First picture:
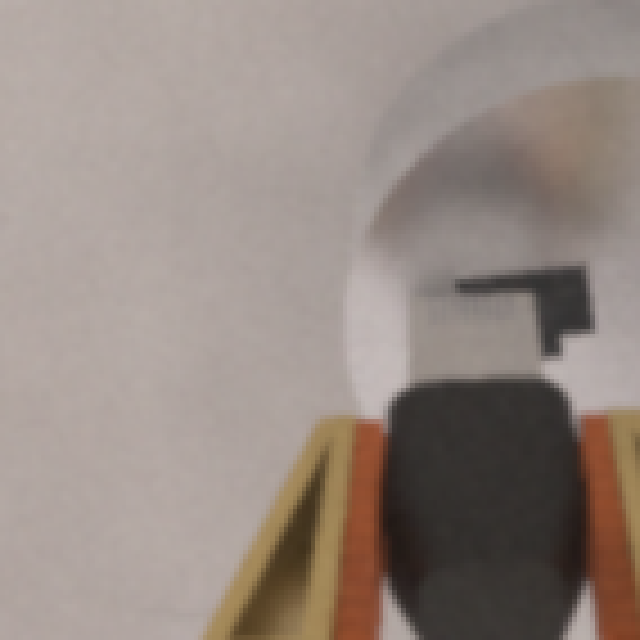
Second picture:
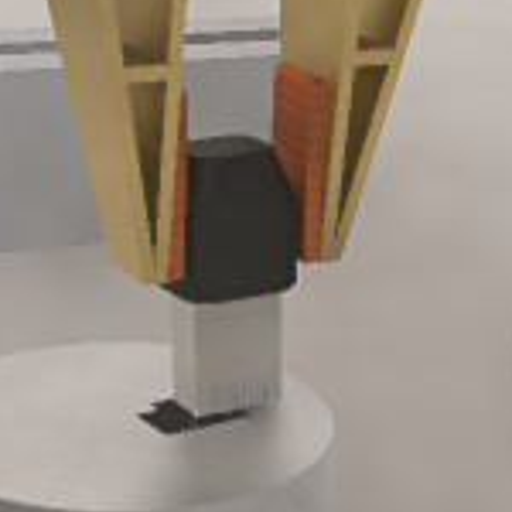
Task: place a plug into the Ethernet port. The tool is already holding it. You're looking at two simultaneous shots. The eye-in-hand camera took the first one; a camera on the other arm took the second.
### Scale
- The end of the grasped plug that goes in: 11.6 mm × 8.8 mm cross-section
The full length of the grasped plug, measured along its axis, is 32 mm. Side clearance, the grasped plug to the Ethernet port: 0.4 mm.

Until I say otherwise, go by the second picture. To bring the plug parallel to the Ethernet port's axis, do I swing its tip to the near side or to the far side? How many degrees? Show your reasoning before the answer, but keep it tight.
If it were straight, the plug would be seen about 67° from end-on
It's seen about 69° from end-on
Its tail end leans 69 - 67 = 2° to the far side, so its tip points to the near side
Final answer: Far side, 2 degrees
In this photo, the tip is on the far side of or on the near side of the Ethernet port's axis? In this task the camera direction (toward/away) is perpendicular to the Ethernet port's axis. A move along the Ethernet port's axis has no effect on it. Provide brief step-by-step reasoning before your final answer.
The second picture: tip at (228, 401), Ethernet port at (194, 415)
The first picture: tip at (470, 323), Ethernet port at (526, 306)
Let g be the gap along the axis, d the offset away from the second picture's camera, and s the offset to the right in the second picture
s ≈ 4.1 mm
In the second picture it looks 1.8 mm out along the axis: 0.92 g + 0.39 d = 1.8
In the first picture it looks -5.3 mm across the axis (right is positive): -0.51 d - 0.86 s = -5.3
Solving: g = 0.5 mm, d = 3.5 mm
Final answer: Far side
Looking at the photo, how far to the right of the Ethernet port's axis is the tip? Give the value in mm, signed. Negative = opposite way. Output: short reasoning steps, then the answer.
Tip at (228, 401), Ethernet port at (194, 415)
Gap along the axis ≈ 0.5 mm
Pushed straight in, it lands at (227, 404)
Its miss has a component of 33.6 px right
Scale that way ≈ 8.18 px/mm
Offset = 33.6 / 8.18 = 4.1 mm
Final answer: 4.1
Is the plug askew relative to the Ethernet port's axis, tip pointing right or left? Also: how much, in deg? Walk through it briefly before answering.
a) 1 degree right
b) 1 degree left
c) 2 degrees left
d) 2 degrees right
Tip at (228, 401)
30 mm back along its center line: (222, 162)
If it were straight, that would be at (233, 164)
The difference has a component of 10.9 px left
At about 8.53 px/mm, that's 10.9 / 8.53 = 1.3 mm
Its tail end leans asin(1.3 / 30) = 2° that way, so its tip points right
Final answer: d
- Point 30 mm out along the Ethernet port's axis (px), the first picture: (552, 552)
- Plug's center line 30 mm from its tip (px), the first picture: (490, 590)
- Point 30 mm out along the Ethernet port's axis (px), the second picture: (198, 176)
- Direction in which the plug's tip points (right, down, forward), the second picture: [0.01, 0.93, 0.36]
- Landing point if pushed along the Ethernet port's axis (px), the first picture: (470, 320)
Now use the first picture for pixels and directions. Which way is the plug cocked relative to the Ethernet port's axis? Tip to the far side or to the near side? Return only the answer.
Near side
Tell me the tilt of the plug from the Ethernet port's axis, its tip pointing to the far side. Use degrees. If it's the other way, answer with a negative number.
-3
